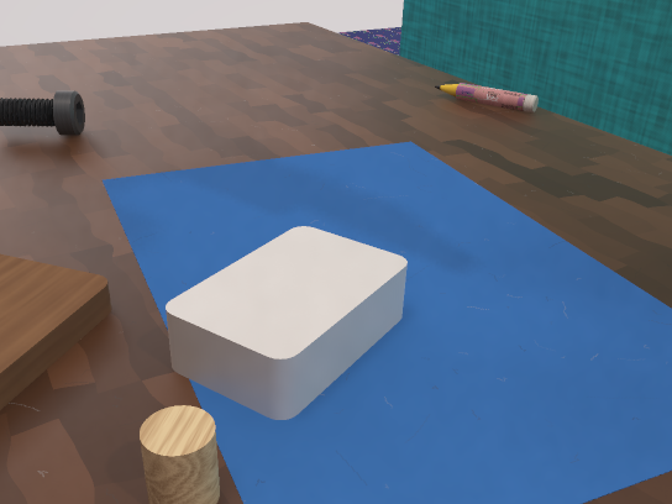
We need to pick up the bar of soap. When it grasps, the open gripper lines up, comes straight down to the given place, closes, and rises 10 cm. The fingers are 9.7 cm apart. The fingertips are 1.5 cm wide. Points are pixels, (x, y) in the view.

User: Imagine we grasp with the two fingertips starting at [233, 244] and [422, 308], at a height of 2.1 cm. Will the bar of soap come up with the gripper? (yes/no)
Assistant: yes
